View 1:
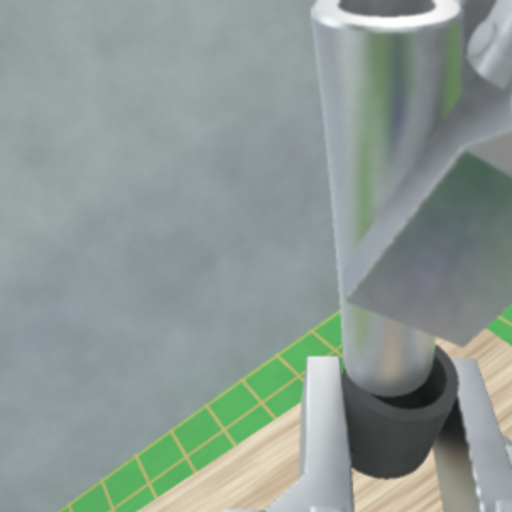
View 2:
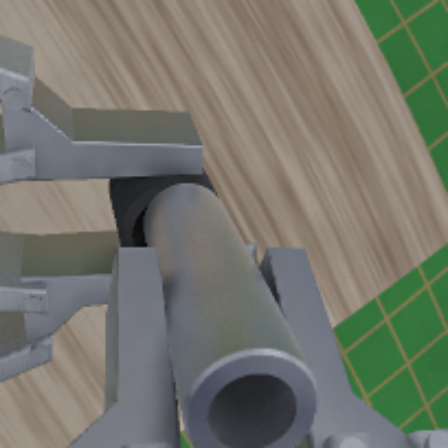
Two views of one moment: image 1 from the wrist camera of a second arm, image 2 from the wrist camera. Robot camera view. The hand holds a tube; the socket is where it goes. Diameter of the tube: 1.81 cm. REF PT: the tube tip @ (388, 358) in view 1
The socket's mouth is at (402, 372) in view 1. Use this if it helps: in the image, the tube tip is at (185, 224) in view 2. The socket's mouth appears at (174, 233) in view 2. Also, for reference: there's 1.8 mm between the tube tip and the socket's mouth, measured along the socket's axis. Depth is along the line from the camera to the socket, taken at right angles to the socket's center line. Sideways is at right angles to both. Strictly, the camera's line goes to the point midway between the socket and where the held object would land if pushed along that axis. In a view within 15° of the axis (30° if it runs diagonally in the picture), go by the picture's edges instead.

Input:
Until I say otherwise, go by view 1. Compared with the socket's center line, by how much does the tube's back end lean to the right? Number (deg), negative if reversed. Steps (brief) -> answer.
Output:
Leading end at (388, 358)
50 mm back along its center line: (392, 141)
If it were straight, that would be at (445, 132)
The difference has a component of 47.7 px to the left
At about 7.12 px/mm, that's 47.7 / 7.12 = 6.7 mm
Its back end leans asin(6.7 / 50) = 8° that way, so its leading end points to the right
Answer: -8
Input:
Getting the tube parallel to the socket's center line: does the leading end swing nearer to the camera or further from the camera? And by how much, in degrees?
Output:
7° nearer
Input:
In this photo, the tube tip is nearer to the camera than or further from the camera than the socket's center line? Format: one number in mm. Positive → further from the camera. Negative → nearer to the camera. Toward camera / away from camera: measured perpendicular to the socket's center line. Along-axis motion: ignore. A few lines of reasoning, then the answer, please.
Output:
View 1: leading end at (388, 358), socket at (402, 372)
View 2: leading end at (185, 224), socket at (174, 233)
Let g be the gap along the axis, d the offset away from view 1's camera, and s the offset to the right in view 1
s ≈ -3.7 mm
In view 1 it looks 1.6 mm out along the axis: 0.67 g + 0.74 d + 0.02 s = 1.6
In view 2 it looks 2.9 mm across the axis (right is positive): 0.76 d - 0.65 s = 2.9
Solving: g = 1.8 mm, d = 0.7 mm
Answer: 0.7
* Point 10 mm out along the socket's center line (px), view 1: (413, 338)
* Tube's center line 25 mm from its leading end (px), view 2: (203, 270)
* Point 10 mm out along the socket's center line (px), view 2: (183, 257)
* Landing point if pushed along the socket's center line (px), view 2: (184, 219)
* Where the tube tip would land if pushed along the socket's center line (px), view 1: (386, 364)
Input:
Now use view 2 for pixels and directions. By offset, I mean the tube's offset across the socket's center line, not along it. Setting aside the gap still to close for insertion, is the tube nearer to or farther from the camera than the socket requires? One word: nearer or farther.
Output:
nearer
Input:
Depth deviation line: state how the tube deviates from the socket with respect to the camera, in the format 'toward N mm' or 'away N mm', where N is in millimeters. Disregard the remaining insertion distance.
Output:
toward 2.4 mm
